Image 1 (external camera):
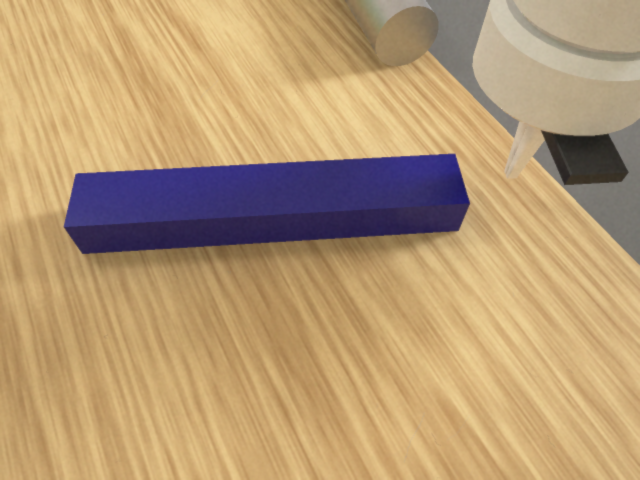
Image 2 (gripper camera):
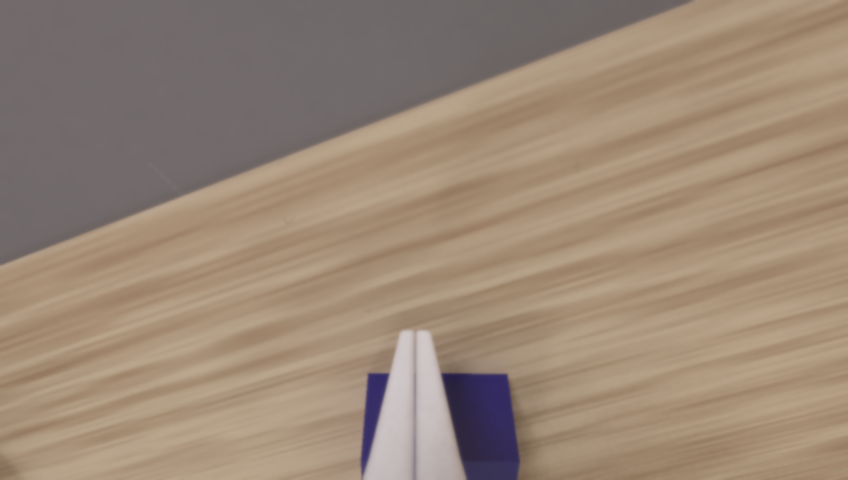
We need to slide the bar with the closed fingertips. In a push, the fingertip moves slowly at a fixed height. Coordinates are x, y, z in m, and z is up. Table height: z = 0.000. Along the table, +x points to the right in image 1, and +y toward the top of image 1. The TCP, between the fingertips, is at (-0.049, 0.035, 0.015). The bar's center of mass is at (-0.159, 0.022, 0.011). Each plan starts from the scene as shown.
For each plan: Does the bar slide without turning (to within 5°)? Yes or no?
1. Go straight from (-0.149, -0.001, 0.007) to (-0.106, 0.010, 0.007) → Yes
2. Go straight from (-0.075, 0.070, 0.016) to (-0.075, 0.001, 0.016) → No
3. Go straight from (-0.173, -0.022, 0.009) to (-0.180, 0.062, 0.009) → No
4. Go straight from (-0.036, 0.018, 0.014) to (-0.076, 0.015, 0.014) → Yes
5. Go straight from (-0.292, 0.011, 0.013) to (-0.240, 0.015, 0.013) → Yes
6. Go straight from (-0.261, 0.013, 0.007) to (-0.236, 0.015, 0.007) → Yes
